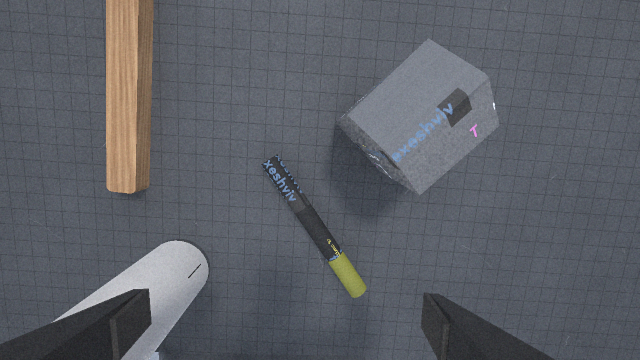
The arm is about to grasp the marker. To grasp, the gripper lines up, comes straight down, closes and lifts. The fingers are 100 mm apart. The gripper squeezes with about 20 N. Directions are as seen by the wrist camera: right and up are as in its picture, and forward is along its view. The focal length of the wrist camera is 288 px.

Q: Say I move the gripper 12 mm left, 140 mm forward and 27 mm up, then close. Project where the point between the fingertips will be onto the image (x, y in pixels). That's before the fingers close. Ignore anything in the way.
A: (292, 204)

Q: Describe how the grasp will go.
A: It's held firmly, and lifts cleanly.
